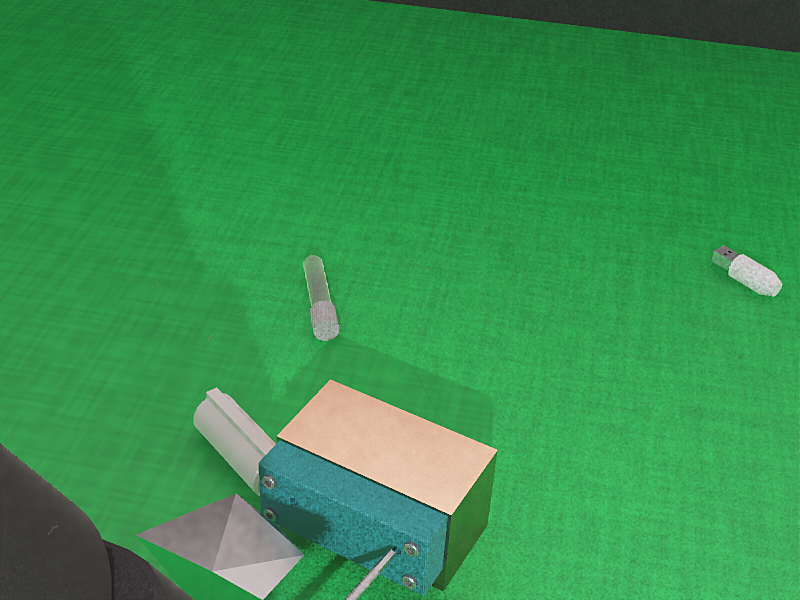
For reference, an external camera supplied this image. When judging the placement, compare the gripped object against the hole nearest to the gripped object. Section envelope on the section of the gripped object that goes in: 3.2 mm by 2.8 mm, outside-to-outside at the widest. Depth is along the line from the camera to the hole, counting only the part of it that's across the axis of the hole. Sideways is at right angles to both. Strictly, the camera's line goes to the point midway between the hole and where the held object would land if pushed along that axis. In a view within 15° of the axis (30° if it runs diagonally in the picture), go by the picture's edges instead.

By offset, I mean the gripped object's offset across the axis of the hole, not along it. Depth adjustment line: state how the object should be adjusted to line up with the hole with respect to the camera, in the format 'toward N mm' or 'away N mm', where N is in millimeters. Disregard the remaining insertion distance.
away 2.7 mm
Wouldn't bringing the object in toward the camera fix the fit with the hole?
No
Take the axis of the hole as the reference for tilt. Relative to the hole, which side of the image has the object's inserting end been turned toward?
Right
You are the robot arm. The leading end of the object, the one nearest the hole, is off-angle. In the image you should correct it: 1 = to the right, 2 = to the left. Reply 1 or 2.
2
